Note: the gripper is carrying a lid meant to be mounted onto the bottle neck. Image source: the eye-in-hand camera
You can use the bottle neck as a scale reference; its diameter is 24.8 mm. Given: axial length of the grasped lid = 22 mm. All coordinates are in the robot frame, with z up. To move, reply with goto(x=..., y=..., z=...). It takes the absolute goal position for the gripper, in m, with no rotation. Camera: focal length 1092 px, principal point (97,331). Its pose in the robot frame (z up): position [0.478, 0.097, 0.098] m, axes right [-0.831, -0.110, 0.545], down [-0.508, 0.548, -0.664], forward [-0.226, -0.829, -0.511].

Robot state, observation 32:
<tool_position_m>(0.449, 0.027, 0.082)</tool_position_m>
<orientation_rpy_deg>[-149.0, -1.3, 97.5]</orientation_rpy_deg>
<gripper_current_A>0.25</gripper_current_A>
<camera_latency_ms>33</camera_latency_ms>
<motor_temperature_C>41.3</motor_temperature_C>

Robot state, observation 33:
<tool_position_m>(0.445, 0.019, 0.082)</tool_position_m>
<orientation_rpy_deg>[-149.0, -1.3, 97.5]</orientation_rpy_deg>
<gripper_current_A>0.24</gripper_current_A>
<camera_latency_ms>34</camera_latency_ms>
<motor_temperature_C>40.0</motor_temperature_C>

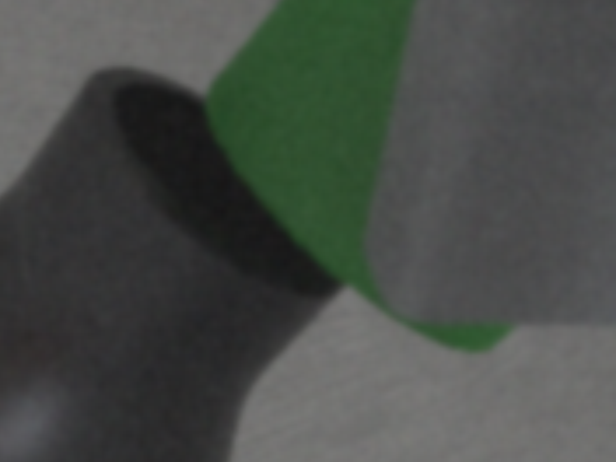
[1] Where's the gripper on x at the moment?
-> 0.445
